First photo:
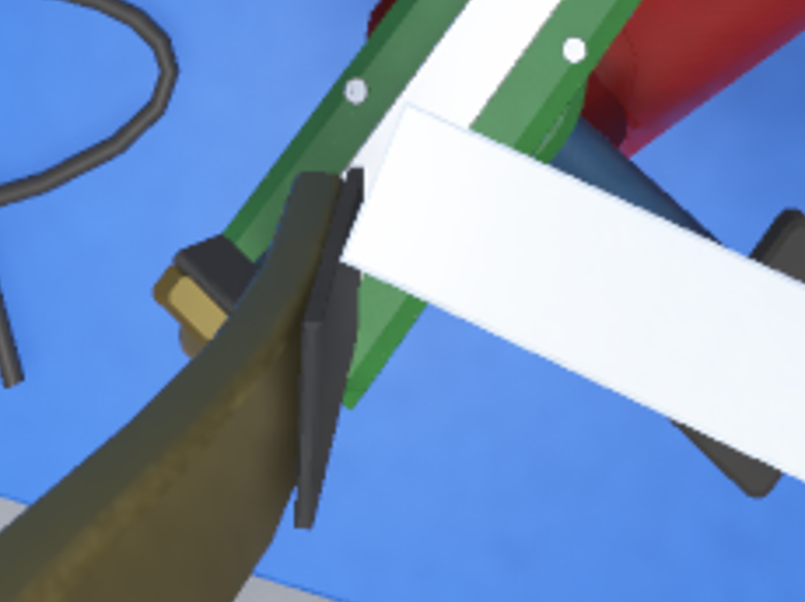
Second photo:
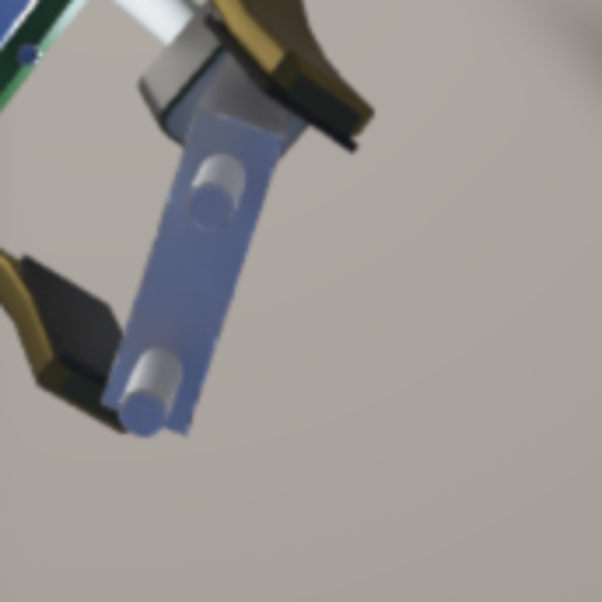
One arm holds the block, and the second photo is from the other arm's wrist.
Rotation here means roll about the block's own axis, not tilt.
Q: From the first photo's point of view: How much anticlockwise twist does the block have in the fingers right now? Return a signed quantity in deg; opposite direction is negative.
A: -19

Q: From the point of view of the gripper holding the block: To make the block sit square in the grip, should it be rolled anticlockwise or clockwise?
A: Anticlockwise

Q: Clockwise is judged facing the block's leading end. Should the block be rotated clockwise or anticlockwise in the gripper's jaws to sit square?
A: Clockwise
